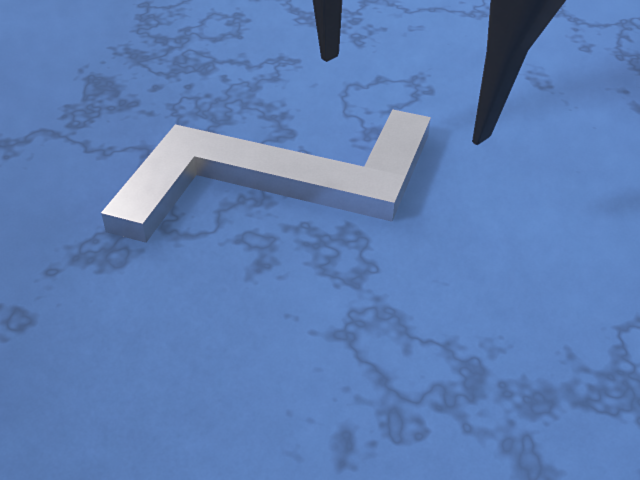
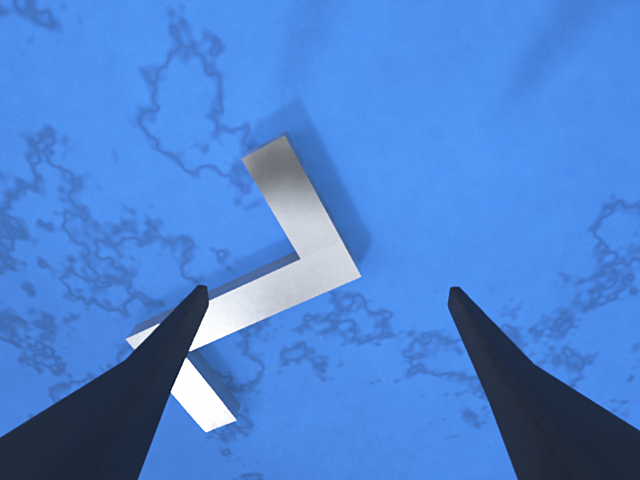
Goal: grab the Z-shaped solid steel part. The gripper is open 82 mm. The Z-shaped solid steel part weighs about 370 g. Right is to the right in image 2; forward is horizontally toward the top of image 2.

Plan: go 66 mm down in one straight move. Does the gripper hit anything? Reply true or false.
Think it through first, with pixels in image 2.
Path of the gripper's tip: (327, 295) to (328, 222)
Height above the table: 52 mm to -14 mm
After 52 mm, a finger hits the table at (232, 226).
Answer: true
